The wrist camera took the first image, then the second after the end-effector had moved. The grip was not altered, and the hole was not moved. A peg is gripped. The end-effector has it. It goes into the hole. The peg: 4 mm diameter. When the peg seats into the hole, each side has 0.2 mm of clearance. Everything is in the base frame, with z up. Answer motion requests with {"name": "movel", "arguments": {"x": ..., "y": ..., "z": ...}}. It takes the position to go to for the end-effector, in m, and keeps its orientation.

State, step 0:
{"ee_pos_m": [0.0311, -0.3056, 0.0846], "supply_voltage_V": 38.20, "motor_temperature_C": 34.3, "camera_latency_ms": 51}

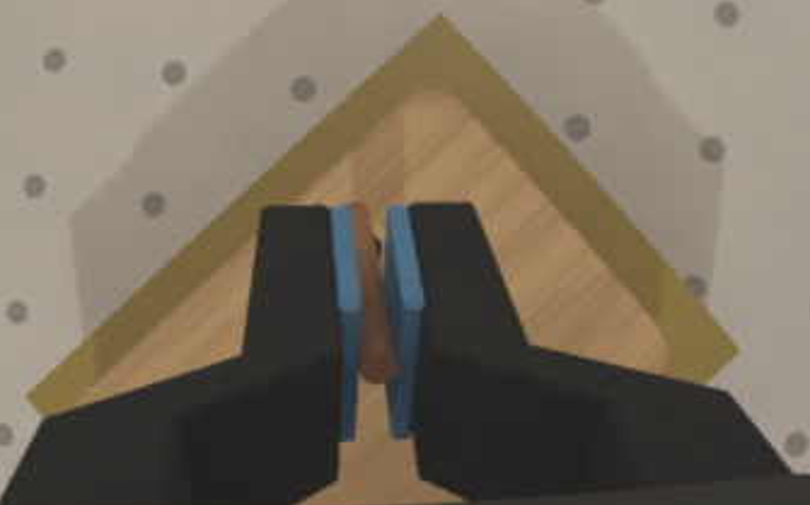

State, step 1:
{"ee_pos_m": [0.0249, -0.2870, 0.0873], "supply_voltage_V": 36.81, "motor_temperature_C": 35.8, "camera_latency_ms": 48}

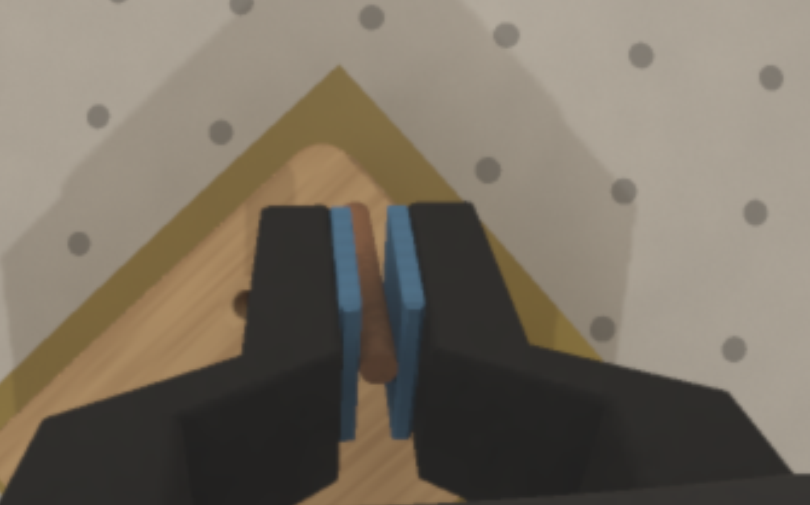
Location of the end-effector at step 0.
[0.0311, -0.3056, 0.0846]
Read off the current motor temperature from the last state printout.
35.8 C
